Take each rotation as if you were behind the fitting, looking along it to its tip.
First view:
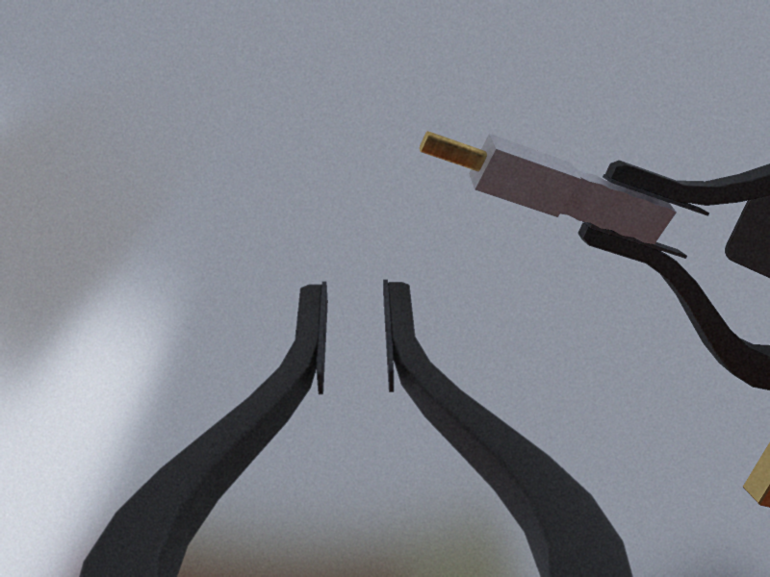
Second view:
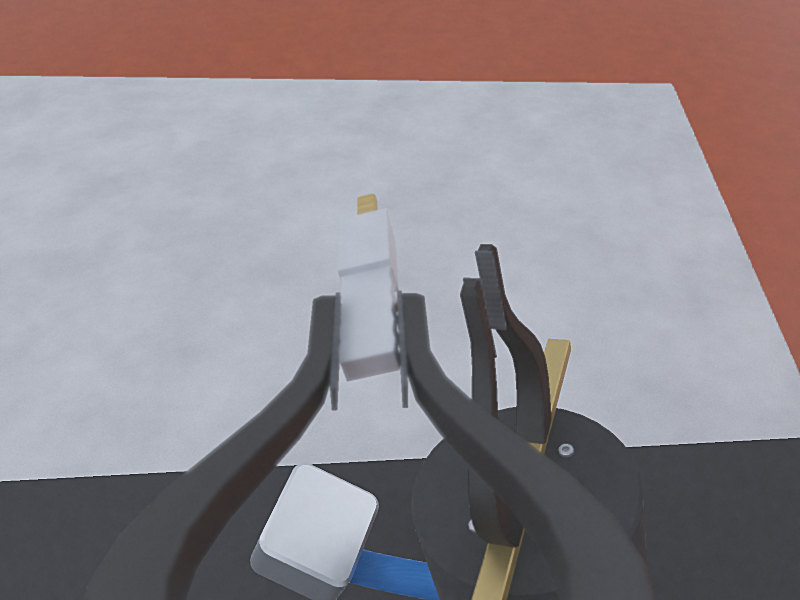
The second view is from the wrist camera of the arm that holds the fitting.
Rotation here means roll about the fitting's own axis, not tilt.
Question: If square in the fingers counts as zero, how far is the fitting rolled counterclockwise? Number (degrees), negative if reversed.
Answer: 13

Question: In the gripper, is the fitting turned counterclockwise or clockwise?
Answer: counterclockwise
